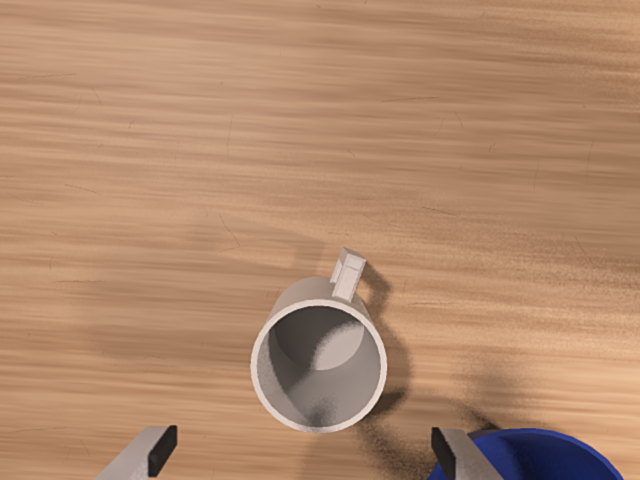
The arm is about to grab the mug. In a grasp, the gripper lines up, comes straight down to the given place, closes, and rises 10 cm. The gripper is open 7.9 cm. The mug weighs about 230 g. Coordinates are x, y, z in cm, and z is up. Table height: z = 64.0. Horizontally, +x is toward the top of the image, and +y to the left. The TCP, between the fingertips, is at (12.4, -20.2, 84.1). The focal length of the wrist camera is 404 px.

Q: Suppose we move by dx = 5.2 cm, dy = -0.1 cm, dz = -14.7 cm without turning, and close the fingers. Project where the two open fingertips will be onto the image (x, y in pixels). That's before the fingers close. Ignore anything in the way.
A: (256, 241) and (373, 242)

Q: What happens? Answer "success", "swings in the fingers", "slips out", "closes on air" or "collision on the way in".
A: closes on air
